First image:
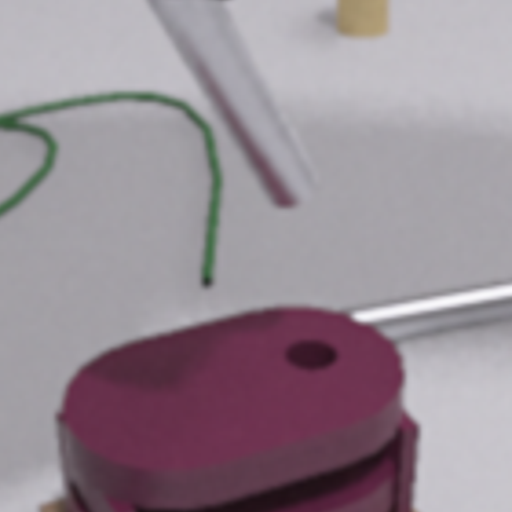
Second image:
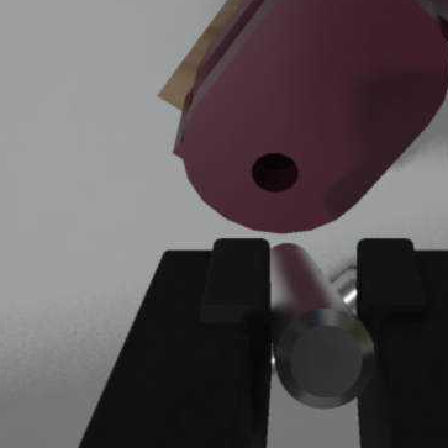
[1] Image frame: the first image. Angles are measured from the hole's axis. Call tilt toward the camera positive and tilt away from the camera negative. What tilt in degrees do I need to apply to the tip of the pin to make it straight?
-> +29°
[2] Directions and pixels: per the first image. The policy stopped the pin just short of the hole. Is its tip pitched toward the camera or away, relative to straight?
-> Its tip is pitched away from the camera.
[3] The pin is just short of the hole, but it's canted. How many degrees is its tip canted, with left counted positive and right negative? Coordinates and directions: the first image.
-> -18°
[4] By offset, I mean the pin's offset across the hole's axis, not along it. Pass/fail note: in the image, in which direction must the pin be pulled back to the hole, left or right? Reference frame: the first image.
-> Right
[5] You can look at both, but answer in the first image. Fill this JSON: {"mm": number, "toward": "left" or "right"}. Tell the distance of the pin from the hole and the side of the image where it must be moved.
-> {"mm": 3.5, "toward": "right"}
